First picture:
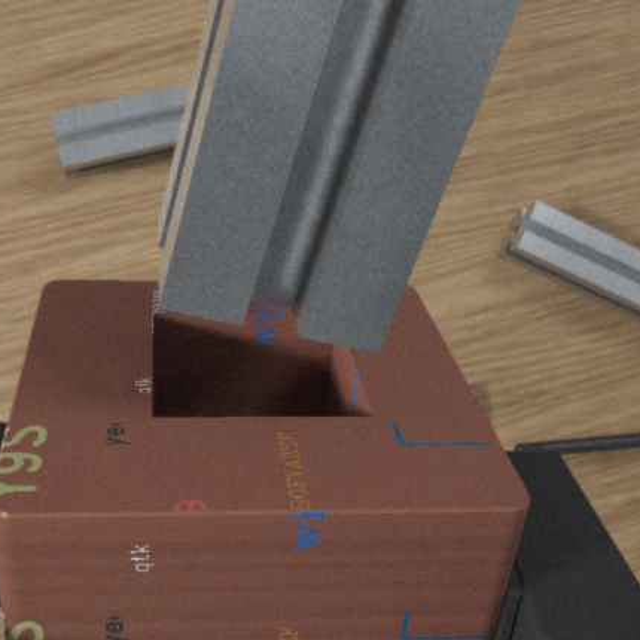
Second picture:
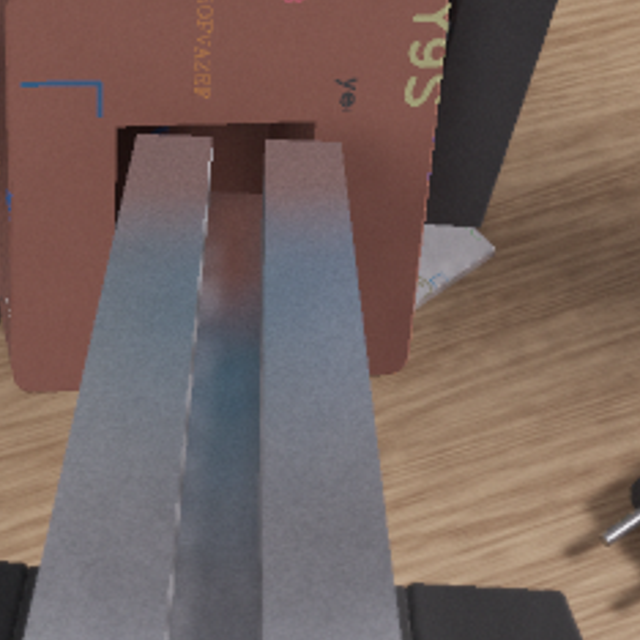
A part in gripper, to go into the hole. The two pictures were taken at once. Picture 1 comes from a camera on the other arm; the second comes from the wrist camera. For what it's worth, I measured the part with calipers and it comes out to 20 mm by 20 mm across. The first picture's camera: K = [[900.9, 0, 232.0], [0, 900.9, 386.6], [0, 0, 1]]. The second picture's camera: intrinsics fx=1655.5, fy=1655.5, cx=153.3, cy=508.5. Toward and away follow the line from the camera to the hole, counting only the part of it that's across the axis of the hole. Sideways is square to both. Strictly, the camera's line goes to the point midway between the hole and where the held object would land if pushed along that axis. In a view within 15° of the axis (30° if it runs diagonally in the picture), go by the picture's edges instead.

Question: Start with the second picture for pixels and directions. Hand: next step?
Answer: Swing the part's back end 11 degrees right and 7 degrees to the far side, pivoting on its tip. Move the part 1.2 mm left and 2.0 mm to the far side. Then guide it straight in.
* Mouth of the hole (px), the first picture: [253, 360]
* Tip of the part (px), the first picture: [260, 281]
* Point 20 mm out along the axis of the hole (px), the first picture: [265, 173]
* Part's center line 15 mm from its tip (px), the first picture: [307, 130]
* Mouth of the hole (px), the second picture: [212, 220]
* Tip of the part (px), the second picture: [233, 234]
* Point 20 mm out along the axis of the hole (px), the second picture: [251, 295]
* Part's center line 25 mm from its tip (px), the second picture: [228, 336]
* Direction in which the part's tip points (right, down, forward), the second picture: [0.06, -0.50, 0.86]
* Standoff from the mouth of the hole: 10.2 mm
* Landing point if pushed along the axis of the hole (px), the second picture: [214, 198]
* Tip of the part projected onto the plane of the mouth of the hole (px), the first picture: [254, 372]
